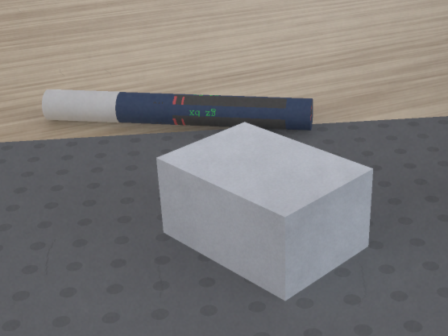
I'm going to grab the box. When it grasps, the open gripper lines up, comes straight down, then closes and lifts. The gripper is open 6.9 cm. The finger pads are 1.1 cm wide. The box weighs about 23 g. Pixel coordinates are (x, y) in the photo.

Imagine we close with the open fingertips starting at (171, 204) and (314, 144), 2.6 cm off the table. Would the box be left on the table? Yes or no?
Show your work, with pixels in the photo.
Way in: clear.
The fingers overlap it by 0.5 cm from their tips.
Width at the pads: 4.5 cm
Once gripped, the pads press on it head-on.
Weight: about 23 g
Center of mass: (262, 202), 0.6 cm horizontally from the middle of where it's gripped
The pads can hold that.
Answer: No
